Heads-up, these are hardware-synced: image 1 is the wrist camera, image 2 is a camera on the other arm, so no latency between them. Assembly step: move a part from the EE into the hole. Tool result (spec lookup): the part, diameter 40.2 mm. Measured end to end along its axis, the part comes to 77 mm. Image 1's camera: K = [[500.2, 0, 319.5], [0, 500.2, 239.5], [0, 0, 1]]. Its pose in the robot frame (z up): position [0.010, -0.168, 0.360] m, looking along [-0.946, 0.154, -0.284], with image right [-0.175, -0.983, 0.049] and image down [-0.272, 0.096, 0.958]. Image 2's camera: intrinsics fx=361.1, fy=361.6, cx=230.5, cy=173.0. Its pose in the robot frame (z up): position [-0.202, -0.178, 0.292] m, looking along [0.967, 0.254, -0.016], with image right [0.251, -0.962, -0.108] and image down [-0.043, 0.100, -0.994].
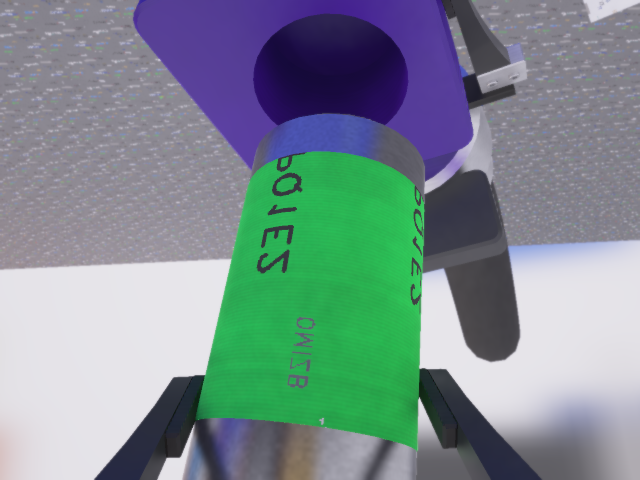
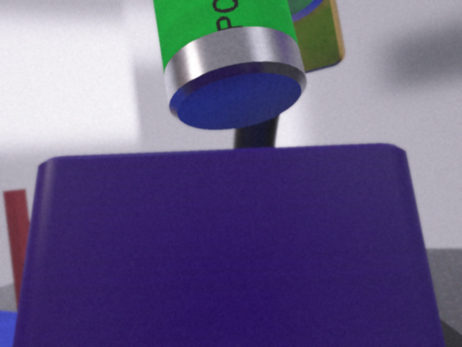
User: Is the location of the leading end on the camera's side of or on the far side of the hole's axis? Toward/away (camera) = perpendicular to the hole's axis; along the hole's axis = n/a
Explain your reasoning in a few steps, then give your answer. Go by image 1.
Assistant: Image 1: leading end at (339, 165), hole at (330, 86)
Image 2: leading end at (239, 106), hole at (237, 199)
Let g be the gap along the axis, d the offset away from image 1's camera, and s the offset to the right in image 1
s ≈ 2.8 mm
In image 1 it looks 18.0 mm out along the axis: 0.61 g + 0.8 d - 0.01 s = 18.0
In image 2 it looks 26.9 mm out along the axis: 0.97 g + 0.22 d + 0.1 s = 26.9
Solving: g = 27.0 mm, d = 1.9 mm
So: far side
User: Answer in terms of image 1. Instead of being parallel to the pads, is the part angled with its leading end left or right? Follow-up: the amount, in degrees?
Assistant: right, 9 degrees
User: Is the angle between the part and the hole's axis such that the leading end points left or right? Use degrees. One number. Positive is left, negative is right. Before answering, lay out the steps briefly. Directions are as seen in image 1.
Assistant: Leading end at (339, 165)
50 mm back along its center line: (313, 375)
If it were straight, that would be at (337, 365)
The difference has a component of 24.2 px left
At about 5.33 px/mm, that's 24.2 / 5.33 = 4.5 mm
Its rear end leans asin(4.5 / 50) = 5° that way, so its leading end points right
So: -5
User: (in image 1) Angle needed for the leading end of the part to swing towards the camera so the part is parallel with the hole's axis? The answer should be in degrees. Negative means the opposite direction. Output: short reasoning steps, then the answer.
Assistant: If it were straight, the part would be seen about 46° from end-on
It's seen about 54° from end-on
Its rear end leans 54 - 46 = 8° away from the camera, so its leading end points towards the camera
So: -8
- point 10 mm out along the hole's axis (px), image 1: (329, 111)
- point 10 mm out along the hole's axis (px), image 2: (236, 165)
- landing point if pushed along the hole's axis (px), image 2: (243, 196)
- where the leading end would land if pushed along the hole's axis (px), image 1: (340, 93)
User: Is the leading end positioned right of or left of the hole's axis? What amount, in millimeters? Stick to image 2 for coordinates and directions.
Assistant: right, 1.7 mm
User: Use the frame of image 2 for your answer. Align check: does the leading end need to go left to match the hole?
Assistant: yes
